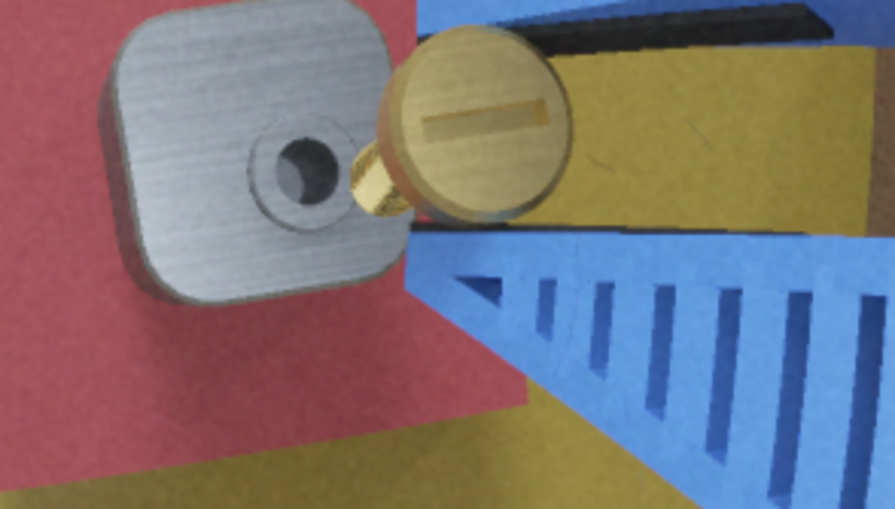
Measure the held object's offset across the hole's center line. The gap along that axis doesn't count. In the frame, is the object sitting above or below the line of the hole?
Below
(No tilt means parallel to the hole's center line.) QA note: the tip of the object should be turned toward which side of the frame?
Left
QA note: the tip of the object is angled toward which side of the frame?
Right
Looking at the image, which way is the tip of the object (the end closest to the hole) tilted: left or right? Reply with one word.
right
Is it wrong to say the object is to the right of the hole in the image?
Yes
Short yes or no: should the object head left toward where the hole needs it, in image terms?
No
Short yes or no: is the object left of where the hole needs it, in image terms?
Yes
